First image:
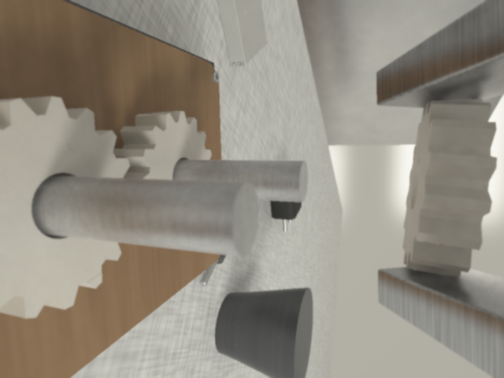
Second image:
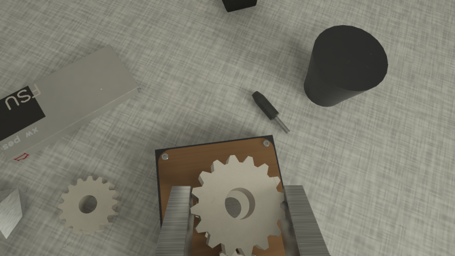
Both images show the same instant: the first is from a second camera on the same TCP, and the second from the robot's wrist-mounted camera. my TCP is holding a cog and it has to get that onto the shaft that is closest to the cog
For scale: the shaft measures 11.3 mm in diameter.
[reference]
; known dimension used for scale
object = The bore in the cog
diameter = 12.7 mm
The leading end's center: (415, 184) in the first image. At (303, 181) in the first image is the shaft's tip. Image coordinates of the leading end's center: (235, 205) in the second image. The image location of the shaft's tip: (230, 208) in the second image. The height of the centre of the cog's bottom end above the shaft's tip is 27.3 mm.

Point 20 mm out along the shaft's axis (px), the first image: (382, 183)
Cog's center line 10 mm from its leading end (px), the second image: (239, 203)
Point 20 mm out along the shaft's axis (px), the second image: (234, 205)
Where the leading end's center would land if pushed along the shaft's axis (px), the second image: (230, 208)
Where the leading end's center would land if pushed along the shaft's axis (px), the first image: (303, 180)
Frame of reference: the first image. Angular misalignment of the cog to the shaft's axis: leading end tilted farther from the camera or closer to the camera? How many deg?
0°
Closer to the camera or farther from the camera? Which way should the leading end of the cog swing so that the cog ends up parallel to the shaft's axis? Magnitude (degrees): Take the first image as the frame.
0°
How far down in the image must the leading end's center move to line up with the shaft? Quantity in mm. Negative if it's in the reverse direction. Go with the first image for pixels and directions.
0.2
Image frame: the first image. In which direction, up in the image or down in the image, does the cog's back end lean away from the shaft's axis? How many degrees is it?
Down, 5°
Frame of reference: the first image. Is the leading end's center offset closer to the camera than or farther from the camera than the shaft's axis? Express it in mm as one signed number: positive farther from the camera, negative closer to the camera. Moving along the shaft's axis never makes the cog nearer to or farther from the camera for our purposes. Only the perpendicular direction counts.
-0.4
